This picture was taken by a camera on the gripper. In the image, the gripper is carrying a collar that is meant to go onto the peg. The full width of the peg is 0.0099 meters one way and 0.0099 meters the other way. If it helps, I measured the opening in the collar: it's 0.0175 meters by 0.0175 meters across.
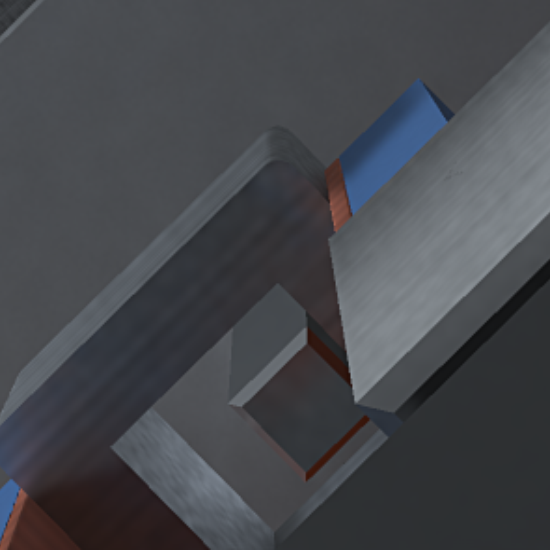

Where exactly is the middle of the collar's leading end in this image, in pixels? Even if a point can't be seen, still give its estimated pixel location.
(275, 383)
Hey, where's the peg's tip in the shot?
(306, 407)
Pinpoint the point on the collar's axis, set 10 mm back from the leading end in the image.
(276, 426)
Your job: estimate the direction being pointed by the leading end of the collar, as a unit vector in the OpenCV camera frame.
[0.00, 0.00, 1.00]
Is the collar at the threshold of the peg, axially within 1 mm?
no
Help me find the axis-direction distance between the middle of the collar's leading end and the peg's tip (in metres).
0.0086
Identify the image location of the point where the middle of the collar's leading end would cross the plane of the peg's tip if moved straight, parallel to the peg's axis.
(275, 351)
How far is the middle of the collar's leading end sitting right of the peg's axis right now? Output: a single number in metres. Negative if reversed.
-0.0025
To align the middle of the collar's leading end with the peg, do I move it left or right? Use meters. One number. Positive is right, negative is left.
0.0025
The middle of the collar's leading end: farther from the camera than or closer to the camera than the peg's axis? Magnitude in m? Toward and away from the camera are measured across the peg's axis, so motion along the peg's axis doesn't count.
0.0051 m closer
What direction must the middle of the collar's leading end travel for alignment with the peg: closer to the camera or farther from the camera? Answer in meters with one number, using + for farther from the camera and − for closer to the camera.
0.0051
